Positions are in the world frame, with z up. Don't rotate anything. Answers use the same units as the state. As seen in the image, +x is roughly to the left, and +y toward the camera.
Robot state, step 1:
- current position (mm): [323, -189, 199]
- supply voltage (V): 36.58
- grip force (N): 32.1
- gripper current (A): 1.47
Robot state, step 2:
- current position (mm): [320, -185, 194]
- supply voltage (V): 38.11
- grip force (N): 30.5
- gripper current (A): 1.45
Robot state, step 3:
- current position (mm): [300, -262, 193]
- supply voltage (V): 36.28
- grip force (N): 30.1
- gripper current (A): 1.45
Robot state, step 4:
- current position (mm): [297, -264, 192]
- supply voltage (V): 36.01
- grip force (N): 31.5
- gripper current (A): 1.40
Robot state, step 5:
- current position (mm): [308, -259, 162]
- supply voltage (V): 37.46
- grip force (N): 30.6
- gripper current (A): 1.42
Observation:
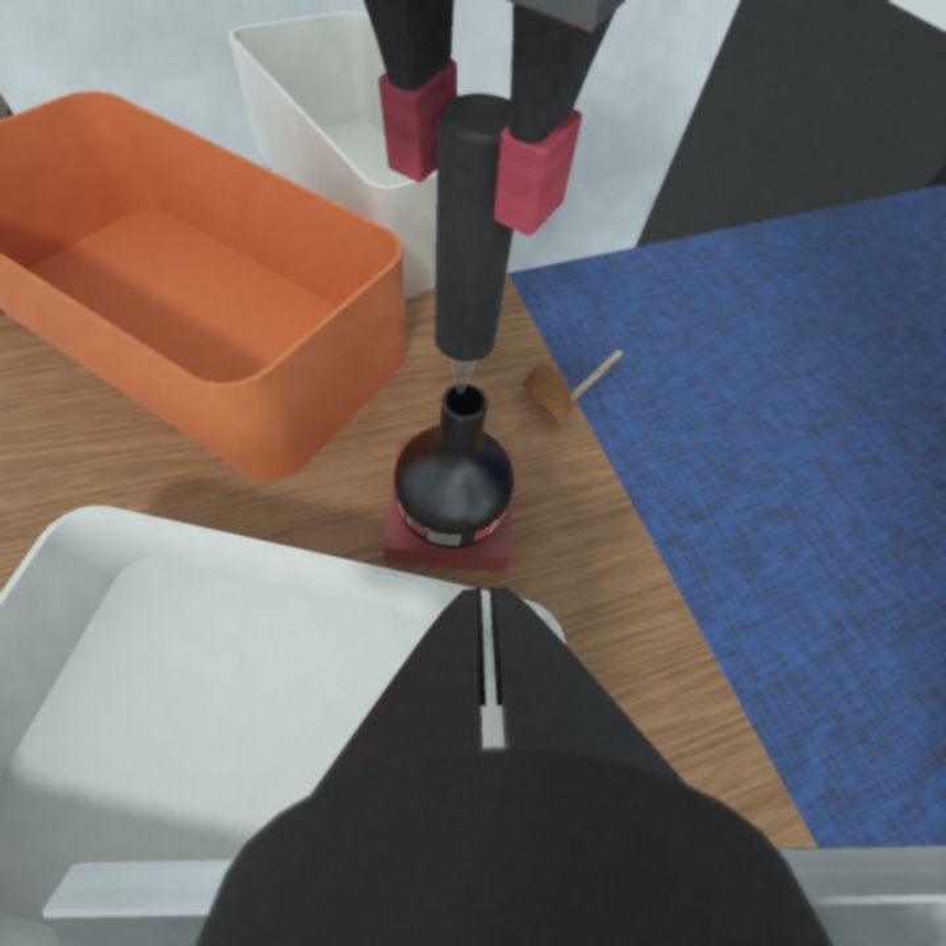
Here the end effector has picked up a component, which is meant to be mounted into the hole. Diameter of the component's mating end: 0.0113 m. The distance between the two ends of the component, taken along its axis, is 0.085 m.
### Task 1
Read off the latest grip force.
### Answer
30.6 N
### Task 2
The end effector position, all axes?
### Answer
[308, -259, 162]
